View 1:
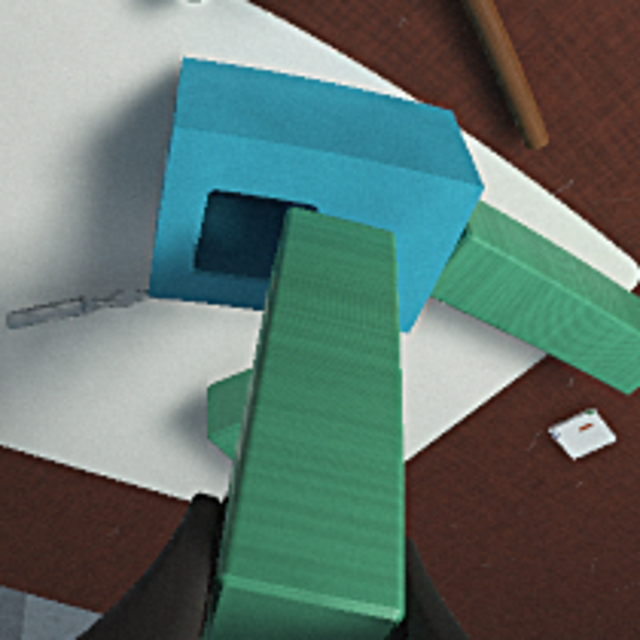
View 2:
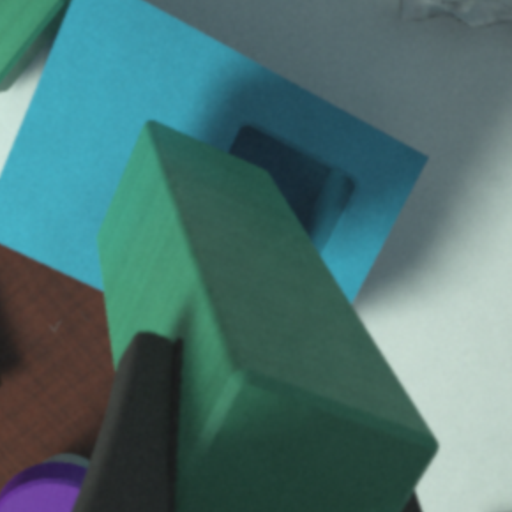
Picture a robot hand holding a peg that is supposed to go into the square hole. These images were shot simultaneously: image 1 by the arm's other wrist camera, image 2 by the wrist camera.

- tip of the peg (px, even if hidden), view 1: (329, 262)
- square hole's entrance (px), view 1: (252, 240)
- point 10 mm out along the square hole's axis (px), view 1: (252, 264)
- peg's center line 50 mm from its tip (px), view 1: (318, 388)
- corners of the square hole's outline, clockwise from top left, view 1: (208, 191), (316, 208), (290, 285), (192, 271)
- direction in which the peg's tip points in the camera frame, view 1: [0.13, -0.74, 0.65]
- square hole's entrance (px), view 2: (272, 212)
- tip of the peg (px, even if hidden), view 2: (182, 206)
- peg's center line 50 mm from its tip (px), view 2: (218, 304)
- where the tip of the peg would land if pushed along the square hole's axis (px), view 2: (181, 199)
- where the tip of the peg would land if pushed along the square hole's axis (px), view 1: (325, 234)
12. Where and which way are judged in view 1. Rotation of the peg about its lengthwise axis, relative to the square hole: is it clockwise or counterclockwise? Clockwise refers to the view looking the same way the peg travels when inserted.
counterclockwise
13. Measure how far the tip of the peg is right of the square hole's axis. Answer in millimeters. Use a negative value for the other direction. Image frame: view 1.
19.7
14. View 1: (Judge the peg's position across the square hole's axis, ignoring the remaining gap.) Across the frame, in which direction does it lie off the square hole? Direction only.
right
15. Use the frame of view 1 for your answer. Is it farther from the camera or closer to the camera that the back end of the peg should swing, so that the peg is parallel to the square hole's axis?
farther
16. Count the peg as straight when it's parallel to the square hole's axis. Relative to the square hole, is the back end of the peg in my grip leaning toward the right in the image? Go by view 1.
No
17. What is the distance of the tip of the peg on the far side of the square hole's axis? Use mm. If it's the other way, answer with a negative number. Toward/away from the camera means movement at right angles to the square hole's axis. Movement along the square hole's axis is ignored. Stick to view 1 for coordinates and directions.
-0.2
